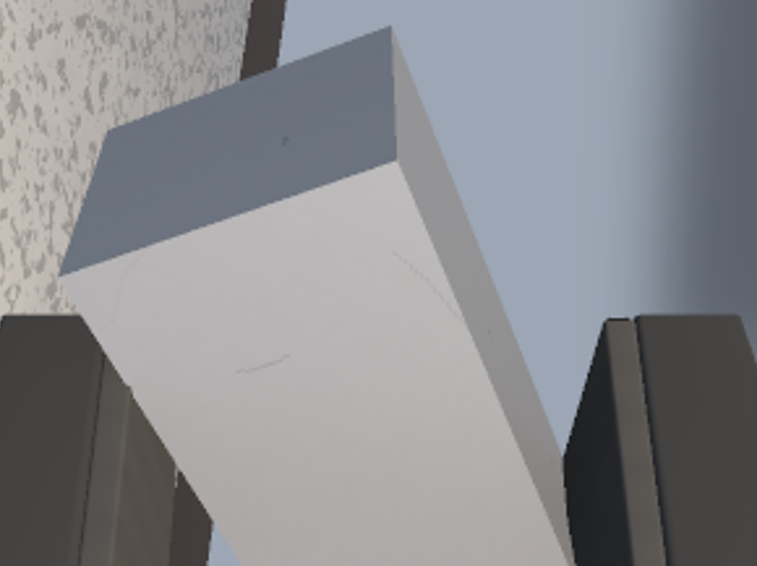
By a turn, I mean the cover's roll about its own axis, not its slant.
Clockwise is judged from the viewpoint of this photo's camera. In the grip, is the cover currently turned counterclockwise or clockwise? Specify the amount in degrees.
21° counterclockwise

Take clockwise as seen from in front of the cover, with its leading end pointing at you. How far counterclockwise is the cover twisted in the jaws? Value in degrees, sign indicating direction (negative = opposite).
-21
